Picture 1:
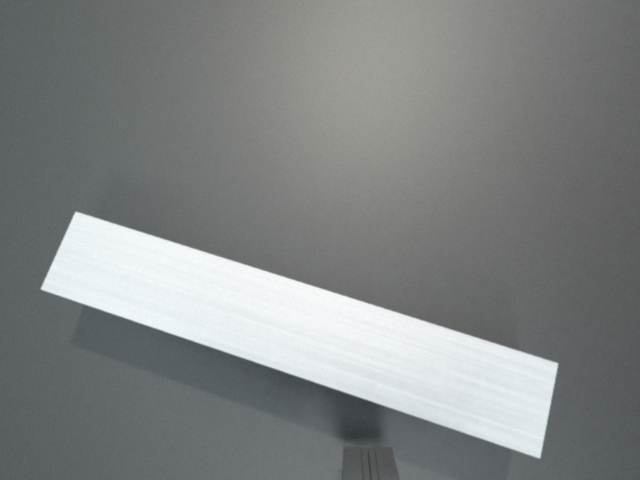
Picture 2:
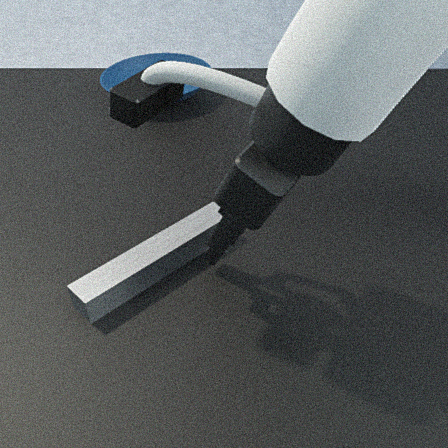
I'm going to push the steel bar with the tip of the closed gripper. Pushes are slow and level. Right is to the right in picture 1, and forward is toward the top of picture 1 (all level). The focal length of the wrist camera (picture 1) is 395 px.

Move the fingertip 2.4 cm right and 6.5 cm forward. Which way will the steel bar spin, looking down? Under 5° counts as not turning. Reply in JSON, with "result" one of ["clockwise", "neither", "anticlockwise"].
{"result": "anticlockwise"}

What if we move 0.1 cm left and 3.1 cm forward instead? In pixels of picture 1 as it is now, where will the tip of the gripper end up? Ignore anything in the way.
(361, 359)

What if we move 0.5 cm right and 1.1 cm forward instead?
(381, 425)

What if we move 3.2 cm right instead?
(469, 463)

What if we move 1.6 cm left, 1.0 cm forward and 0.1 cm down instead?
(315, 425)
